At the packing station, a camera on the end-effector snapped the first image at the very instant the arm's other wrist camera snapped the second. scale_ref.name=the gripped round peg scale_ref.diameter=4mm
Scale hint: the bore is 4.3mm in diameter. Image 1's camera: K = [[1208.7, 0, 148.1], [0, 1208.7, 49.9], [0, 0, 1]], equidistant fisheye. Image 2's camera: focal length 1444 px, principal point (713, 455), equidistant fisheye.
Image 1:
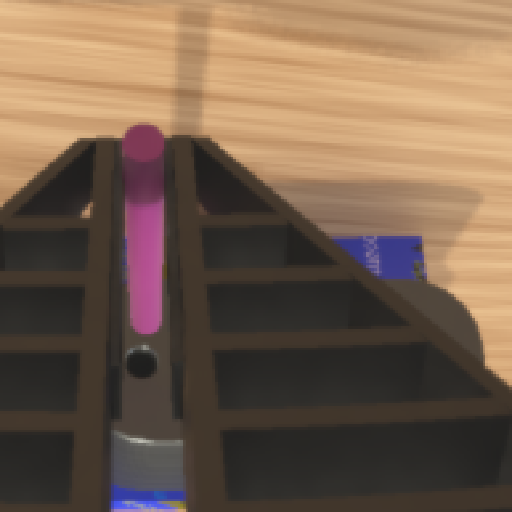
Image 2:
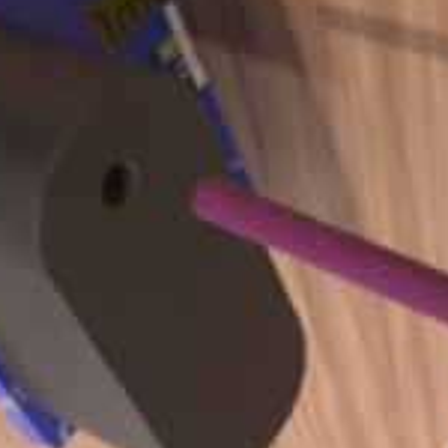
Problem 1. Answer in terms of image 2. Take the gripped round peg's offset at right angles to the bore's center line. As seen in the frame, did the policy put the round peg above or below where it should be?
Above

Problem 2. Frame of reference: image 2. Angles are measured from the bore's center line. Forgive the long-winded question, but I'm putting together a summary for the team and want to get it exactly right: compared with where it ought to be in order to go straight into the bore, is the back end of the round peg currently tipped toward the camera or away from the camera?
Toward

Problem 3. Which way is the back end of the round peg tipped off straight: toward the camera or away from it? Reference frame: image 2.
The back end is tipped toward the camera.

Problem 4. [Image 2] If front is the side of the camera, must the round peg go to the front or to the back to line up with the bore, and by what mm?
To the front, 1.2 mm.

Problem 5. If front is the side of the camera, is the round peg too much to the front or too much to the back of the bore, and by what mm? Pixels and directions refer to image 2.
Too much to the back, 1.2 mm.
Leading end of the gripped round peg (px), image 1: (145, 320)
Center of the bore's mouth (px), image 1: (141, 362)
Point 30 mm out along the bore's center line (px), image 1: (155, 277)
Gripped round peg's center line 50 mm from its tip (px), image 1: (143, 150)
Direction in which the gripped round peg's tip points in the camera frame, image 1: [0.00, 0.52, 0.85]
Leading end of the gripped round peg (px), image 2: (208, 196)
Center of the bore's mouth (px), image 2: (119, 184)
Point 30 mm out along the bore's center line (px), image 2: (358, 284)
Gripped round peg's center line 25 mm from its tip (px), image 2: (407, 281)
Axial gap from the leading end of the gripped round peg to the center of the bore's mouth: 10.0 mm
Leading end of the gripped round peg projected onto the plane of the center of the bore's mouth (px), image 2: (135, 167)
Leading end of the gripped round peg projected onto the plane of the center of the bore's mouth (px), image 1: (141, 345)

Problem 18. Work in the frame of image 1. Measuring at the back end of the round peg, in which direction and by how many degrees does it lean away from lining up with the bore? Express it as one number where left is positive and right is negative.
+3.1°

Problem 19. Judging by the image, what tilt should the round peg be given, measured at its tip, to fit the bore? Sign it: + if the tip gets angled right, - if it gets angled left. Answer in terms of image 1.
-3.1°
